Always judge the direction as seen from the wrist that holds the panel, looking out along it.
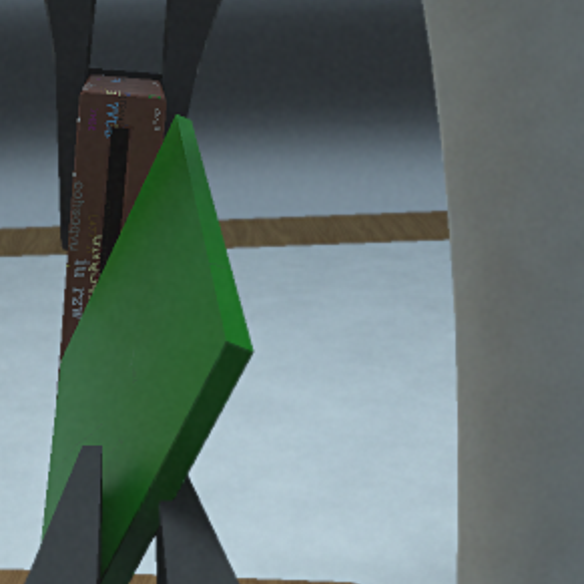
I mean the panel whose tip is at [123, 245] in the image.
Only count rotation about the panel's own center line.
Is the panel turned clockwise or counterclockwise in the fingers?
clockwise
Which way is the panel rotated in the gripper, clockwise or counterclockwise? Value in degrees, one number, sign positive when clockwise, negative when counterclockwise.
24
